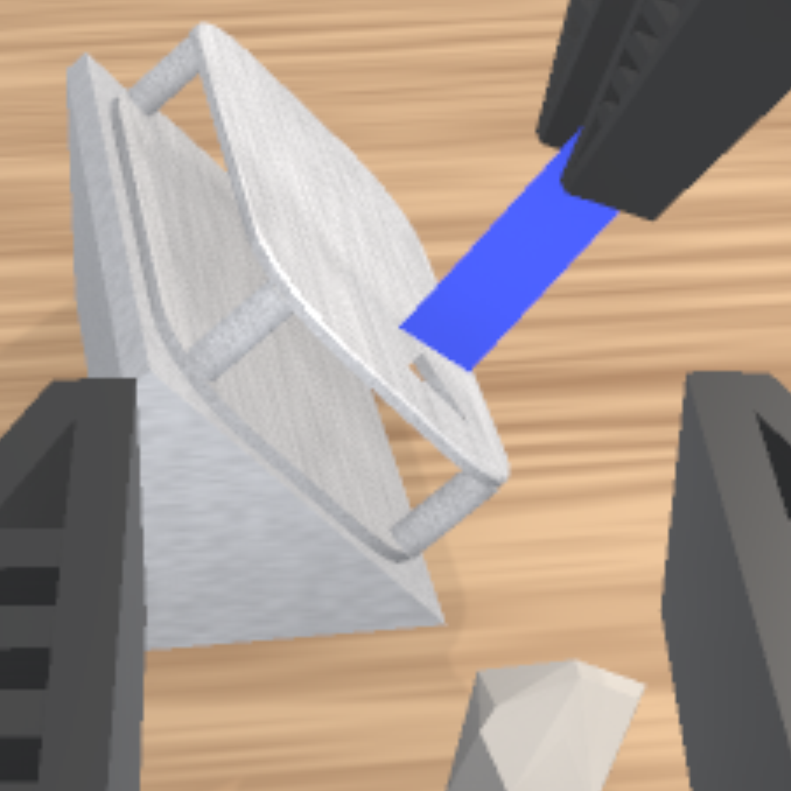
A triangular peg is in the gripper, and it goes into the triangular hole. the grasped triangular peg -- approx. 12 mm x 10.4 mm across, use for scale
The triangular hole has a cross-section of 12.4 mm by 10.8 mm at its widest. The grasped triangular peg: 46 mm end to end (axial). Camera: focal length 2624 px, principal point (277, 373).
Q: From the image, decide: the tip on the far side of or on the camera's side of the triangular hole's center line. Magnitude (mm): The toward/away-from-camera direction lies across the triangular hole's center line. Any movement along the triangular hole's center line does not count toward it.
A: 3 mm to the camera's side
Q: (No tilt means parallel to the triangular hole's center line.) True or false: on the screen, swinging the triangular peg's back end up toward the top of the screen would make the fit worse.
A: True
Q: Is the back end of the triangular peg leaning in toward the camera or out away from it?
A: toward
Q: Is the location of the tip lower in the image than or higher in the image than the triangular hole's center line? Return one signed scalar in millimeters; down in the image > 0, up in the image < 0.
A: -5
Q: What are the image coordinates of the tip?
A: (428, 335)
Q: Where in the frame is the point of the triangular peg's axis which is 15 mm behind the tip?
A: (506, 251)
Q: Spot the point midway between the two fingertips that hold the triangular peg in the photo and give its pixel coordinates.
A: (593, 176)
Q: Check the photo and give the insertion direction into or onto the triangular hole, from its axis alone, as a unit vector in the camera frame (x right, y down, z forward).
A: [-0.74, 0.62, 0.26]
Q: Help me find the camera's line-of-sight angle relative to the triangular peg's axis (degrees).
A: 73
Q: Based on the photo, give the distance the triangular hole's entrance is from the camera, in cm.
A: 33.8 cm
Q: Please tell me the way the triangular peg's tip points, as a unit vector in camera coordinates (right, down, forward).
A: [-0.63, 0.70, 0.34]
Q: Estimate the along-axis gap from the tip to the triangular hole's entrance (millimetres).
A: 4
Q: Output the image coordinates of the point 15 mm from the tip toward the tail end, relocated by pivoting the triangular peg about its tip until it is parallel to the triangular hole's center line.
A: (518, 260)
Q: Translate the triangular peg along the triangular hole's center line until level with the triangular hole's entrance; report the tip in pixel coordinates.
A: (405, 354)
